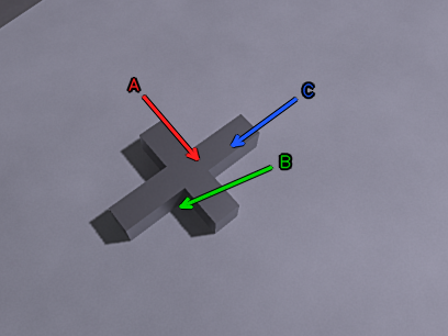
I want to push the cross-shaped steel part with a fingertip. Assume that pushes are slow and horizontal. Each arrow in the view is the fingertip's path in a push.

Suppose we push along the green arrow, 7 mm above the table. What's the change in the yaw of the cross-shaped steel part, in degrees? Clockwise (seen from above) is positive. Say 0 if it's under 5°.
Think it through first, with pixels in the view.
The push goes from (270, 167) to (181, 206).
In the view, it goes mostly left.
The center of mass is at (187, 175).
The push's line passes below the center of mass.
Pushing left, below the center of mass, turns it clockwise.
Answer: 40
